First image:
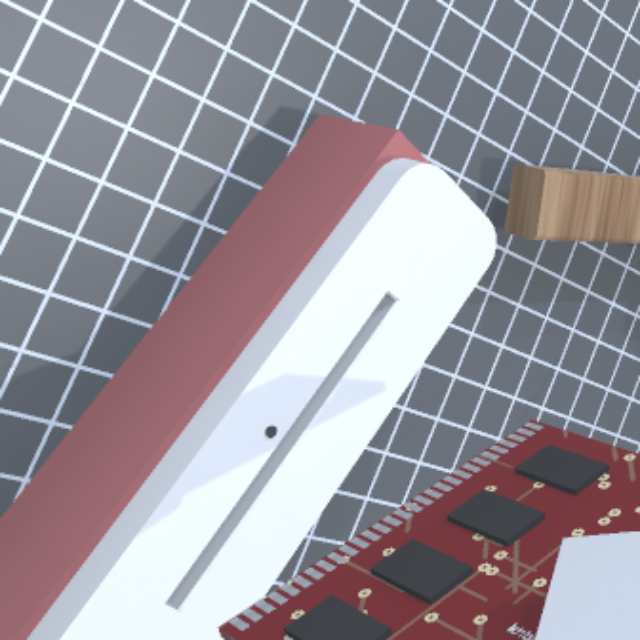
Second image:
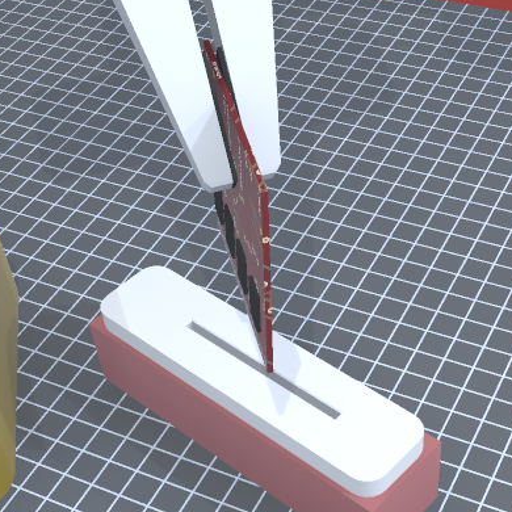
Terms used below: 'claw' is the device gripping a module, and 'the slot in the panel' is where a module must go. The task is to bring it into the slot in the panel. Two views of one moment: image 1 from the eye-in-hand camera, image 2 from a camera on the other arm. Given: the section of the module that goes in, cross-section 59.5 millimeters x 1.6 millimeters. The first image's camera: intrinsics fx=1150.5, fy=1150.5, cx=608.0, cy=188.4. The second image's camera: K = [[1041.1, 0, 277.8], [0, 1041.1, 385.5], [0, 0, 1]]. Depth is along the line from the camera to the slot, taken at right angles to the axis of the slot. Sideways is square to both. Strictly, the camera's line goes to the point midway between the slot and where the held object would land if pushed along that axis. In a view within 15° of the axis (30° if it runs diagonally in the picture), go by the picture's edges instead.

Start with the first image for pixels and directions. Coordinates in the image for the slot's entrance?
(288, 444)
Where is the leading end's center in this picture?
(393, 515)
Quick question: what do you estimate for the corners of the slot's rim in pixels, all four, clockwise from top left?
(388, 293), (397, 301), (178, 611), (166, 604)
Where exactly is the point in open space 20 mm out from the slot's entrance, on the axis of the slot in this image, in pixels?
(355, 482)
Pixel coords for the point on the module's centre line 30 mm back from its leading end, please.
(531, 578)
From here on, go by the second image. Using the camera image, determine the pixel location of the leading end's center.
(243, 293)
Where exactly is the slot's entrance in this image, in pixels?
(259, 366)
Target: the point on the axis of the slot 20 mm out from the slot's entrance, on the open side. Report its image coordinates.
(253, 318)
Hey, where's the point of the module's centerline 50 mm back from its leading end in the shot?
(235, 146)
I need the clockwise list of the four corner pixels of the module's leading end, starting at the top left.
(218, 226), (223, 225), (272, 370), (266, 371)
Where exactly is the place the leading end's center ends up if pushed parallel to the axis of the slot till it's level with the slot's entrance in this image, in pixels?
(253, 367)
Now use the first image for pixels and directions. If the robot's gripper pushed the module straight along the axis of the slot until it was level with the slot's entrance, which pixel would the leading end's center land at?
(289, 453)
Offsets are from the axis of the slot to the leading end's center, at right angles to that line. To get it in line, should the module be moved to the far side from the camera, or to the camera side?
To the camera side, 1.3 mm.
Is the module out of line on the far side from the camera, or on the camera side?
On the far side from the camera, 1.3 mm.
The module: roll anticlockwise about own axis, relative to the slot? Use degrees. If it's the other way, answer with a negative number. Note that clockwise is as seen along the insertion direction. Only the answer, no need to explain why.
-33
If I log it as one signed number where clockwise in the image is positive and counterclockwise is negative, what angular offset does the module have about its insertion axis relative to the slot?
33°
